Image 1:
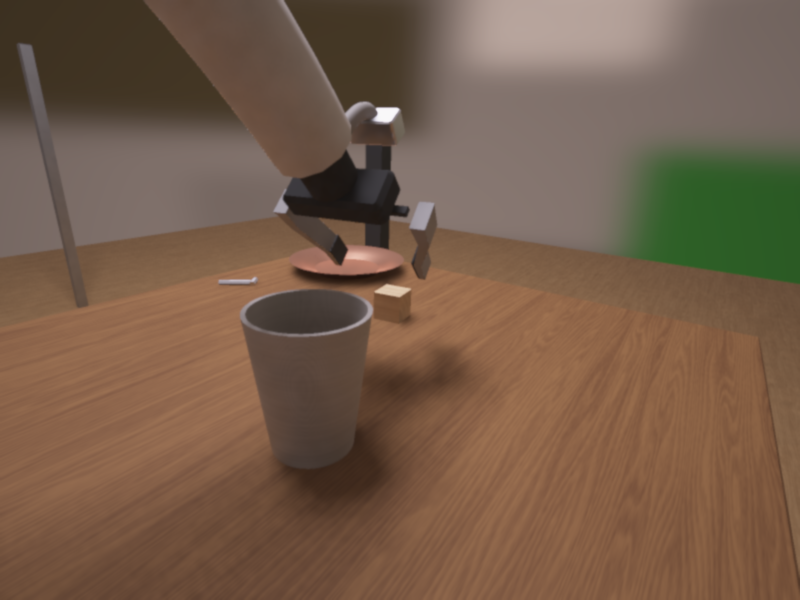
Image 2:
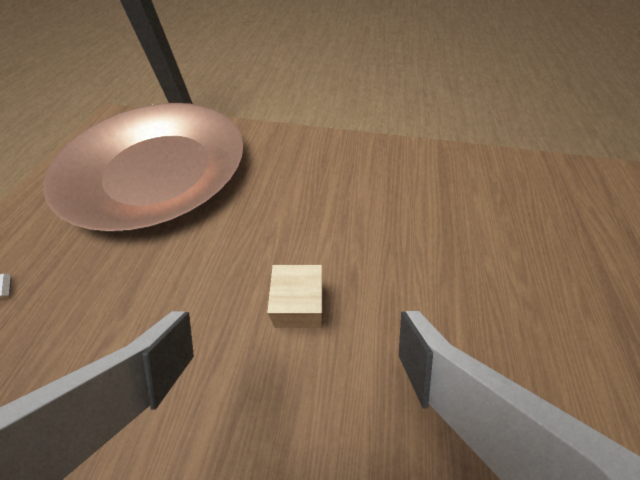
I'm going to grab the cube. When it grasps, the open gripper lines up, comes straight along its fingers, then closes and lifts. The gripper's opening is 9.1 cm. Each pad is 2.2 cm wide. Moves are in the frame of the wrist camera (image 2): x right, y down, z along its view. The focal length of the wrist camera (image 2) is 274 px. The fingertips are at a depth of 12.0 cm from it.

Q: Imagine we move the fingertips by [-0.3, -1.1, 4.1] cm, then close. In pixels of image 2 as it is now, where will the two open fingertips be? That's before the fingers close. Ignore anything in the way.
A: [219, 292] and [373, 291]

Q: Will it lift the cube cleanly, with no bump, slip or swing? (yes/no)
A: no

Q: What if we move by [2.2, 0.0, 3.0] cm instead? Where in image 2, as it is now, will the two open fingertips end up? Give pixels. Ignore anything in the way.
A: [258, 315] and [424, 315]

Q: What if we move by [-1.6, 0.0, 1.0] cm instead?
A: [169, 326] and [360, 326]
